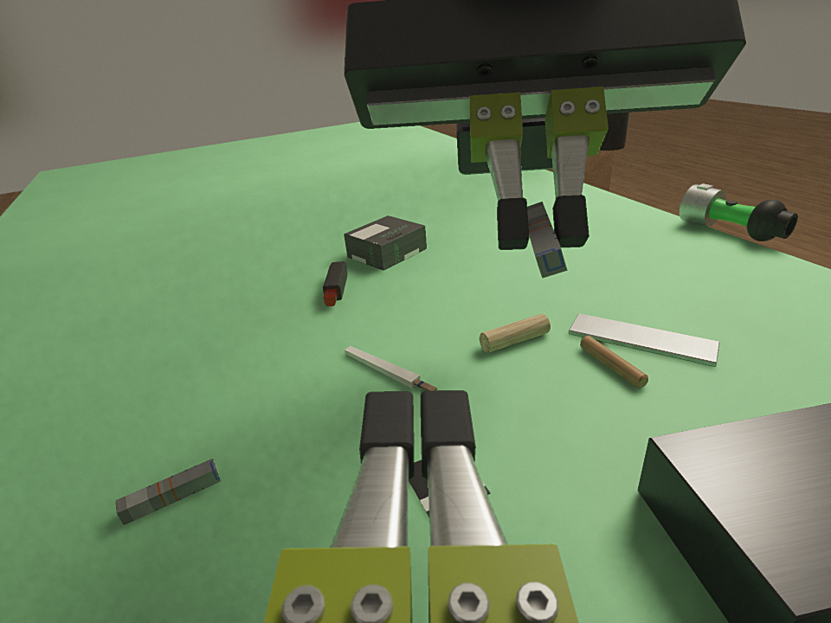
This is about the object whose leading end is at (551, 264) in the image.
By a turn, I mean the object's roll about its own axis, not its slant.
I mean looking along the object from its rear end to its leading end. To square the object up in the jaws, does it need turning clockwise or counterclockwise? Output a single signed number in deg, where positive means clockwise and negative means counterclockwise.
-18.3

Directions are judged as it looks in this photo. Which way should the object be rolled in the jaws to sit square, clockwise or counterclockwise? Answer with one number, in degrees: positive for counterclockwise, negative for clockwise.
-18.3

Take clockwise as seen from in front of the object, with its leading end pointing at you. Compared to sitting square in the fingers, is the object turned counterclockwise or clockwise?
counterclockwise

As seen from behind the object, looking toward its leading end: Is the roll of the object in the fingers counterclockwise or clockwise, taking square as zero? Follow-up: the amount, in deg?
18.3° clockwise
